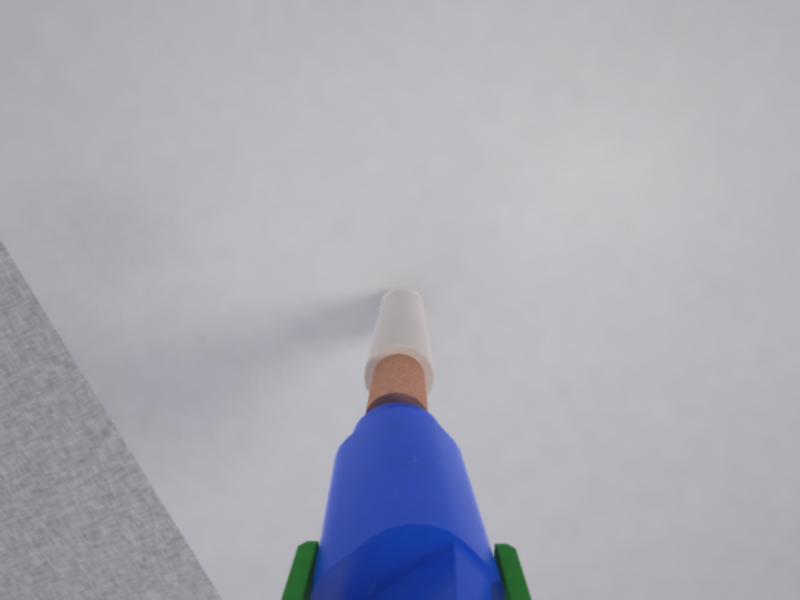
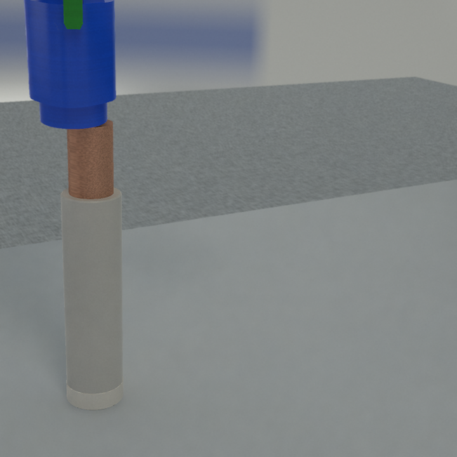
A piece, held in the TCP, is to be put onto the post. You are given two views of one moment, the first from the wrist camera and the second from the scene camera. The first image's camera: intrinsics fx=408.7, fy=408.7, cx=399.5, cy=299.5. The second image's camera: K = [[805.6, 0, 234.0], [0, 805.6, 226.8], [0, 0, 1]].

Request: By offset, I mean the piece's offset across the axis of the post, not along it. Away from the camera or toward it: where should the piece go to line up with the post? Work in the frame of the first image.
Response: Toward it
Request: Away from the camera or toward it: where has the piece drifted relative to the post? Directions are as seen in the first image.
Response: Away from it
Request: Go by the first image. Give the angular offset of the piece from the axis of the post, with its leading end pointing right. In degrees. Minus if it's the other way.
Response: -3.6
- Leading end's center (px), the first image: [397, 444]
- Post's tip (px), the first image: [396, 422]
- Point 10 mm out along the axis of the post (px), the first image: [395, 442]
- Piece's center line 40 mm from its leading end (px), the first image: [405, 567]
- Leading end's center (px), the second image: [74, 120]
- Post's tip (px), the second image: [89, 122]
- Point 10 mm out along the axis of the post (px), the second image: [89, 97]
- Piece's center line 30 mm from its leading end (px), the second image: [71, 44]
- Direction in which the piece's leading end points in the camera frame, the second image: [-0.04, 0.92, 0.39]
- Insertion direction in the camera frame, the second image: [-0.04, 0.94, 0.33]
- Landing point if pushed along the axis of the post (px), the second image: [74, 122]
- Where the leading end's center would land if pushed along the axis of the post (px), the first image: [397, 442]
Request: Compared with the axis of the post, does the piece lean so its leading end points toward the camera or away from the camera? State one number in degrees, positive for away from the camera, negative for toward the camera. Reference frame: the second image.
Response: 3.6
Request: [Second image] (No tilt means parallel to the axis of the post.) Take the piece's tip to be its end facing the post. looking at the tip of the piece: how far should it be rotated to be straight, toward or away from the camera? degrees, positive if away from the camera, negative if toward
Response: -3.6°
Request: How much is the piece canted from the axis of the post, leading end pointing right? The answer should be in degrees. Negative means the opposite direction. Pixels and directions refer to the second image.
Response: 0.5
